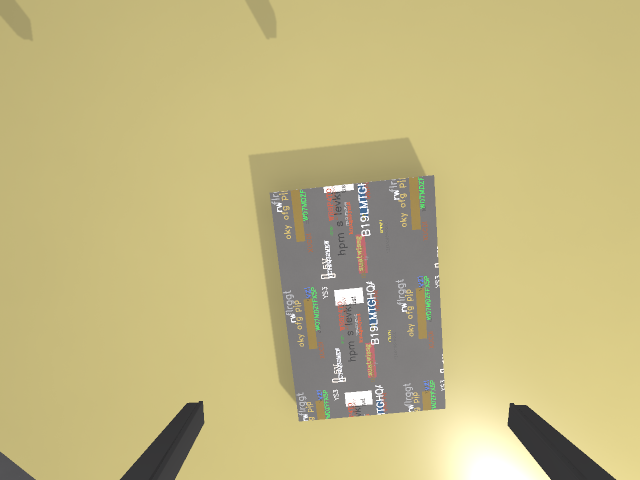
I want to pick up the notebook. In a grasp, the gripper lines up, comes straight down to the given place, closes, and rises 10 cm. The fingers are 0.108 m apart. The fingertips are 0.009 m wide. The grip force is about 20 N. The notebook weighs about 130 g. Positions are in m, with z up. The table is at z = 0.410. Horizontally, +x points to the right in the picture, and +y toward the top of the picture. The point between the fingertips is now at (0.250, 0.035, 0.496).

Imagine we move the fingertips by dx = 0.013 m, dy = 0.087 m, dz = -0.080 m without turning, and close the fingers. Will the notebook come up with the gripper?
No.

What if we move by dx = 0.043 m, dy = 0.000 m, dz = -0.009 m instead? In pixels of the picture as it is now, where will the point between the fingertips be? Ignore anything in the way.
(464, 396)

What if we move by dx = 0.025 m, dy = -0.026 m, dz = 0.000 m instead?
(423, 478)

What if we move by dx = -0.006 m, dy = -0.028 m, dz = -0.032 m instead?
(333, 418)
